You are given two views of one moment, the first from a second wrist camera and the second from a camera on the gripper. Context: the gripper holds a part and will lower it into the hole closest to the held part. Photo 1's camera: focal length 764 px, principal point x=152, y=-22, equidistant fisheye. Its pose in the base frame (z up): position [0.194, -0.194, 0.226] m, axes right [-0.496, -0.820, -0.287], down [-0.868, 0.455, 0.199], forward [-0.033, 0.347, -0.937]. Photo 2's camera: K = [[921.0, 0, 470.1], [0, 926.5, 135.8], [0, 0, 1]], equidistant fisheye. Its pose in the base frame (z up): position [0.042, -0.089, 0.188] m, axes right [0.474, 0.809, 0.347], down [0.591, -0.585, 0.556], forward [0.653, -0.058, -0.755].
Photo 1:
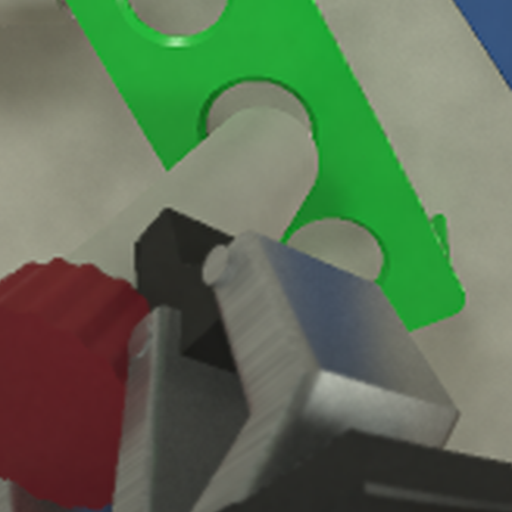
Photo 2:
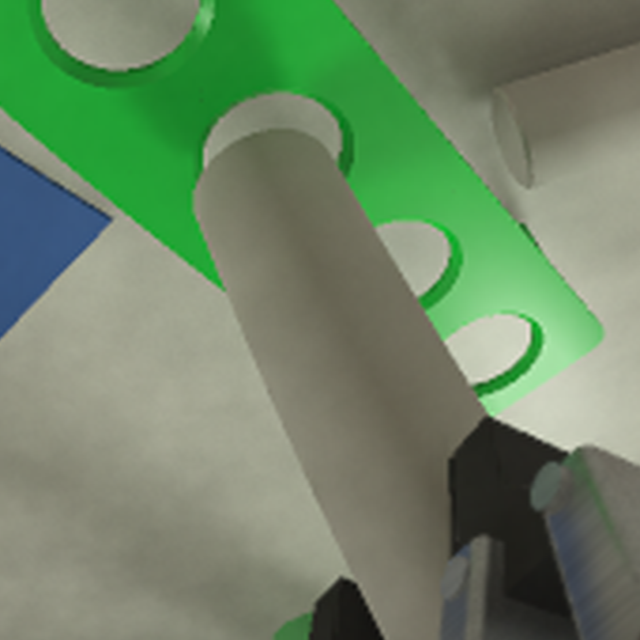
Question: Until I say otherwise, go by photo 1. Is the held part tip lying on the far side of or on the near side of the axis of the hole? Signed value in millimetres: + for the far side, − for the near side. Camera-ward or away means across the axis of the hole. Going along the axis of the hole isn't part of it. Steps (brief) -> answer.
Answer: Photo 1: tip at x=265, y=158, hole at x=257, y=133
Photo 2: tip at x=263, y=186, hole at x=275, y=159
Let g be the gap along the axis, d the offset away from photo 1's camera, and s the offset to the right in photo 1
s ≈ 4.2 mm
In photo 1 it looks 4.8 mm out along the axis: 0.42 g + 0.91 d - 0.02 s = 4.8
In photo 2 it looks 3.9 mm out along the axis: 0.6 g - 0.73 d - 0.33 s = 3.9
Solving: g = 9.8 mm, d = 0.8 mm
Answer: 0.8

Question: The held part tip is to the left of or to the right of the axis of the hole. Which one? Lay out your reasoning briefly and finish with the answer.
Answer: Tip at x=265, y=158, hole at x=257, y=133
Gap along the axis ≈ 9.8 mm
Pushed straight in, it lands at x=271, y=142
Its miss has a component of 16.4 px right
Scale that way ≈ 3.89 px/mm
Offset = 16.4 / 3.89 = 4.2 mm
Answer: right

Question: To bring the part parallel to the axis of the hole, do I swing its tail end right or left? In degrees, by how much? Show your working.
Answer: Tip at x=265, y=158
50 mm back along its center line: x=191, y=244
If it were straight, that would be at x=223, y=267
The difference has a component of 38.3 px left
At about 5.35 px/mm, that's 38.3 / 5.35 = 7.2 mm
Its tail end leans asin(7.2 / 50) = 8° that way, so its tip points right
Answer: right, 8°

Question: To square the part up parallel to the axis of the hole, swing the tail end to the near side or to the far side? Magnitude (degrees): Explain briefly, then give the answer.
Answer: If it were straight, the part would be seen about 26° from end-on
It's seen about 25° from end-on
Its tail end leans 26 - 25 = 1° to the near side, so its tip points to the far side
Answer: far side, 1°
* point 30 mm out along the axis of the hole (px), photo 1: x=235, y=186
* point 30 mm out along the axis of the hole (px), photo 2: x=308, y=264
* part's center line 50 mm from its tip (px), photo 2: x=372, y=401
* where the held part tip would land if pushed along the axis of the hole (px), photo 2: x=254, y=155
